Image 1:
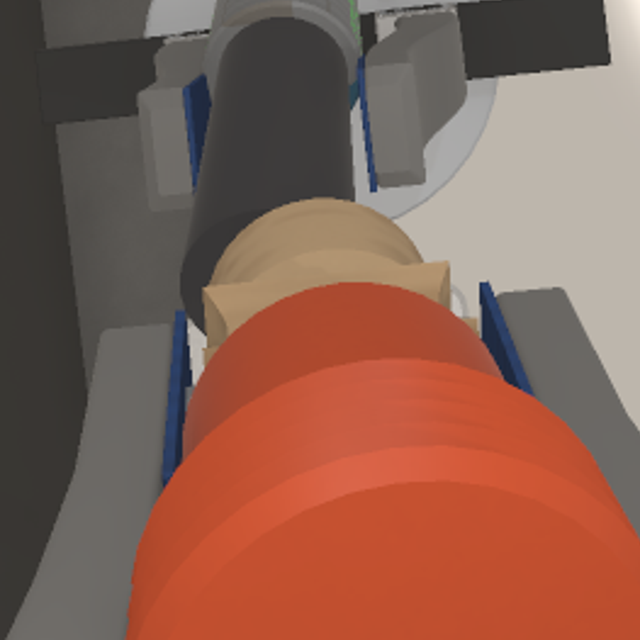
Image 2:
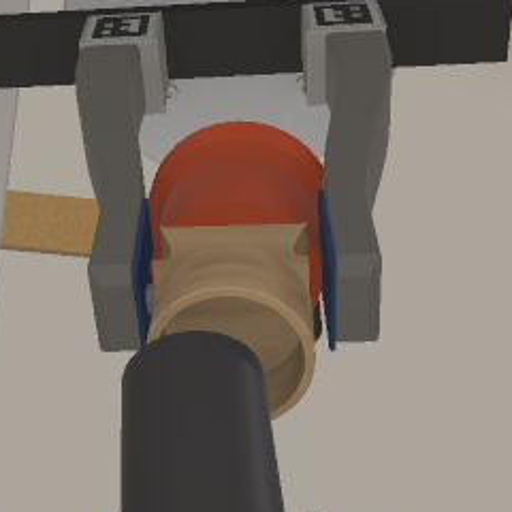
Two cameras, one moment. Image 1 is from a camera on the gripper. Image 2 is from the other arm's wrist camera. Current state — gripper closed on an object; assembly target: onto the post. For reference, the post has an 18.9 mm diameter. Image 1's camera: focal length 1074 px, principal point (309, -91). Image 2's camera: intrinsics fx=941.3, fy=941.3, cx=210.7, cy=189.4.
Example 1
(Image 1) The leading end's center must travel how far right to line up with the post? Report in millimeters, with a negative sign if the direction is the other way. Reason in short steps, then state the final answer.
Leading end at (319, 305), post at (270, 286)
Gap along the axis ≈ 2.7 mm
Pushed straight on, it lands at (319, 288)
Its miss has a component of 49.5 px right
Scale that way ≈ 9.6 px/mm
Offset = 49.5 / 9.6 = 5.2 mm
=> -5.2

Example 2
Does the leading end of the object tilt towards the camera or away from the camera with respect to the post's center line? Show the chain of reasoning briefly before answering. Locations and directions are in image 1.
Leading end at (319, 305)
30 mm back along its center line: (362, 503)
If it were straight, that would be at (320, 574)
The difference has a component of 63.2 px towards the camera
At about 10.07 px/mm, that's 63.2 / 10.07 = 6.3 mm
Its tail end leans asin(6.3 / 30) = 12° that way, so its leading end points away from the camera
=> Away

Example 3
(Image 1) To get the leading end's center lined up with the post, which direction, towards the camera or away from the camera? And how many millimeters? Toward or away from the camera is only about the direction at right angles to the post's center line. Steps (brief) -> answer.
Leading end at (319, 305), post at (270, 286)
Gap along the axis ≈ 2.7 mm
Pushed straight on, it lands at (319, 288)
Its miss has a component of 0.1 px away from the camera
Scale that way ≈ 7.96 px/mm
Offset = 0.1 / 7.96 = 0.0 mm
=> 0.0 mm
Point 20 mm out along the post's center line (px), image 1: (260, 438)
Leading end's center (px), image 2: (229, 361)
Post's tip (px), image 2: (193, 382)
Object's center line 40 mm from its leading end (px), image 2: (239, 227)
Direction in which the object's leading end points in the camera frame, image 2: [-0.06, 0.42, -0.91]
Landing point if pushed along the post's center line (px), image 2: (231, 376)
